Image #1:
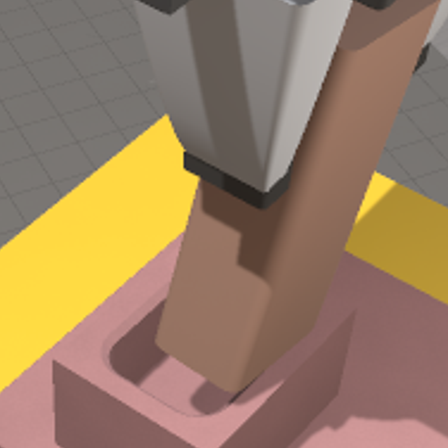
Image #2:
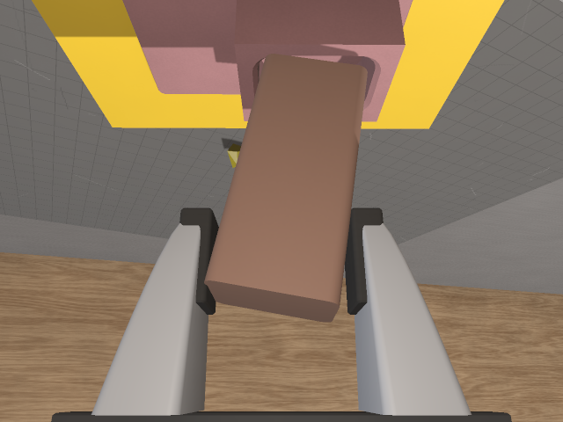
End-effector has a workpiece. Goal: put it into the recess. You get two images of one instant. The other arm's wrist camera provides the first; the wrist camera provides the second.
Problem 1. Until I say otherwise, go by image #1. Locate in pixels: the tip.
(236, 332)

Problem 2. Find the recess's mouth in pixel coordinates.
(206, 332)

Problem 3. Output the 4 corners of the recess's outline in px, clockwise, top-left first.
(96, 355), (209, 252), (314, 310), (203, 420)

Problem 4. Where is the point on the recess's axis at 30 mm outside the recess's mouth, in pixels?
(216, 226)

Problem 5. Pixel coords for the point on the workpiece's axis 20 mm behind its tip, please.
(261, 257)

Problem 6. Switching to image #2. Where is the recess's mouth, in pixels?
(314, 87)

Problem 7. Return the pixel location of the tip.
(313, 84)

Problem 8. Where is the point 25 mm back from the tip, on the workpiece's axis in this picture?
(302, 143)

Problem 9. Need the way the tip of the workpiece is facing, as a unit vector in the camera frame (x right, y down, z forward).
[0.18, -0.88, 0.45]

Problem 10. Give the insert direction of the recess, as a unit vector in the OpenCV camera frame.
[0.00, -0.92, 0.38]

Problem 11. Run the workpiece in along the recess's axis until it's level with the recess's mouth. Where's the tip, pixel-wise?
(313, 75)

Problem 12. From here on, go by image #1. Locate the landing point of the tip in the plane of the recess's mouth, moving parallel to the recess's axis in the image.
(234, 344)

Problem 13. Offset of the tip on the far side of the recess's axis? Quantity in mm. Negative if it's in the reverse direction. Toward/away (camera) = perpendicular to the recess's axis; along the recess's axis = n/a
-2.8

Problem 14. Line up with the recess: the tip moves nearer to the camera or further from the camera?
Further

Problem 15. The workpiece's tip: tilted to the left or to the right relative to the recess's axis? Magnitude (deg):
9 degrees left

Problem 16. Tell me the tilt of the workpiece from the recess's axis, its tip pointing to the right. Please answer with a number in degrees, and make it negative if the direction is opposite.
-9

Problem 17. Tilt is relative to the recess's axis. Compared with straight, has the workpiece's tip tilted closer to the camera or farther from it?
Closer to the camera.

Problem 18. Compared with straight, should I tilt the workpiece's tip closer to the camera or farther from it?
Farther from the camera.
